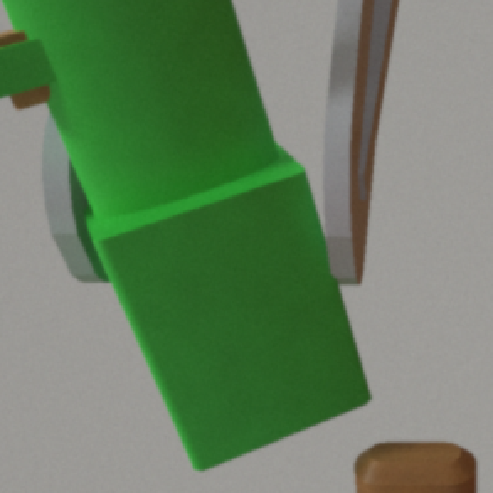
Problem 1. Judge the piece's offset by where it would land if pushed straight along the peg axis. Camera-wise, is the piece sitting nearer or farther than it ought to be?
farther
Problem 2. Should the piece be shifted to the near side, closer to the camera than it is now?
Yes
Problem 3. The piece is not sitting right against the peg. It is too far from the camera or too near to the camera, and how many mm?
Too far from the camera, by 3 mm.
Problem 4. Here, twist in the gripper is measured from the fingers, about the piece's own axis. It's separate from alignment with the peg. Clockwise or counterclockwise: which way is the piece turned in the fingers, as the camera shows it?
counterclockwise
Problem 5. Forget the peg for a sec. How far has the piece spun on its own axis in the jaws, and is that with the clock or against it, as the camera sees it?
24.1 degrees against the clock
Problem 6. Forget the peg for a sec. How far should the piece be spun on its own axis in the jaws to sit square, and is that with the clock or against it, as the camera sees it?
24.1 degrees with the clock
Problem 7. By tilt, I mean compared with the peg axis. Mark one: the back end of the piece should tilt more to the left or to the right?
right
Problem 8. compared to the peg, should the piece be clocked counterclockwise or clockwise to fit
clockwise
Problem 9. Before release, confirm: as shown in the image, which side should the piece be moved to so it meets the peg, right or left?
Right
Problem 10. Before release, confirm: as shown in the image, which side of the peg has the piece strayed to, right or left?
Left
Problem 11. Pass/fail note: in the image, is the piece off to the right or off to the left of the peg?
Off to the left
